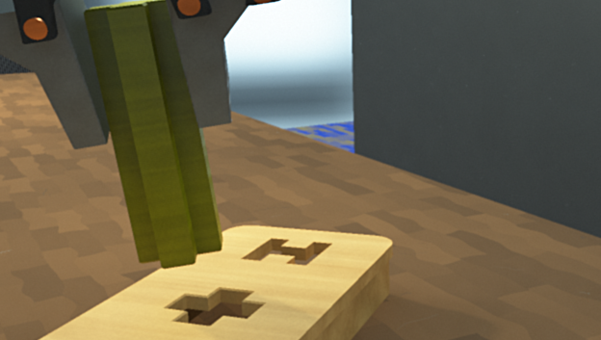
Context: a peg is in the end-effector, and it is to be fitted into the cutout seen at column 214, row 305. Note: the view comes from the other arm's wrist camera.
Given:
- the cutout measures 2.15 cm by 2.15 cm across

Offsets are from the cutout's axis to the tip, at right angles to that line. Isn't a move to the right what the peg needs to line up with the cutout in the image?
Yes

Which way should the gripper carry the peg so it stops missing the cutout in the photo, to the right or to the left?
It should carry it to the right.

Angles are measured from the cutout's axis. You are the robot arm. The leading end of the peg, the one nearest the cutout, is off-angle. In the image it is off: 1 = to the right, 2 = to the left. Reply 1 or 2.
1

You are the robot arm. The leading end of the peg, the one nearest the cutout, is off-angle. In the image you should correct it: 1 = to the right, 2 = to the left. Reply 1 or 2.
2

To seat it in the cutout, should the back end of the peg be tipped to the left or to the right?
right

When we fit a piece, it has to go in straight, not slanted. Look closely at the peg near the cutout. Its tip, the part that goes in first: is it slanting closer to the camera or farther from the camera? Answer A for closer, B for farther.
B

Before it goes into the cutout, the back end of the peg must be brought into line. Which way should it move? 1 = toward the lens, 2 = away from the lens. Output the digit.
2

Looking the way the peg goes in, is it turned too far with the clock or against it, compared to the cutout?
Against it

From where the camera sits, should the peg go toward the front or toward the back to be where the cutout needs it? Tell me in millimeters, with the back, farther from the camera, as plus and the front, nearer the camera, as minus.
-15 mm
